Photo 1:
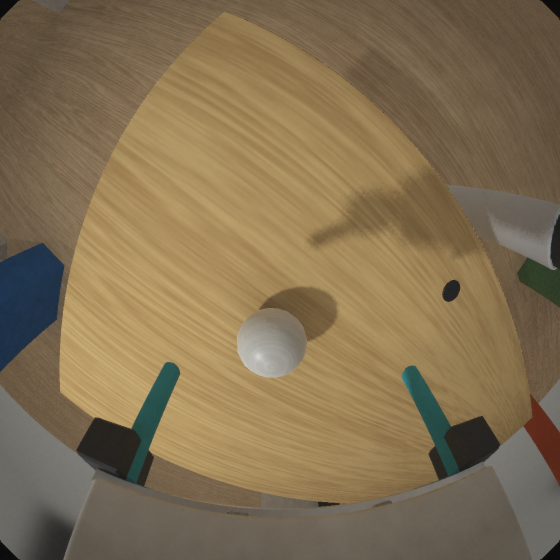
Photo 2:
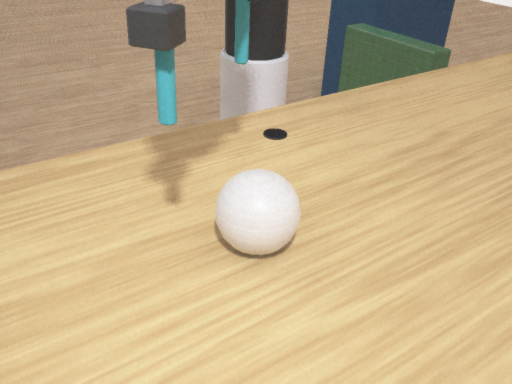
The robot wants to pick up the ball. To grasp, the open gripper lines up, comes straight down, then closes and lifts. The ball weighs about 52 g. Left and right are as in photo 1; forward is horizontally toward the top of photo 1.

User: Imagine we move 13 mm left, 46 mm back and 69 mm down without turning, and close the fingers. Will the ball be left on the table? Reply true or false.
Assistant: false

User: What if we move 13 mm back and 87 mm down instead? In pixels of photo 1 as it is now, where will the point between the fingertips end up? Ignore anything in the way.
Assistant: (288, 307)

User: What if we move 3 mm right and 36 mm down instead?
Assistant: (297, 331)

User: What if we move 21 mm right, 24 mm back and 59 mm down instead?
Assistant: (318, 339)

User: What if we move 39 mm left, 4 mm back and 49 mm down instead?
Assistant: (230, 324)
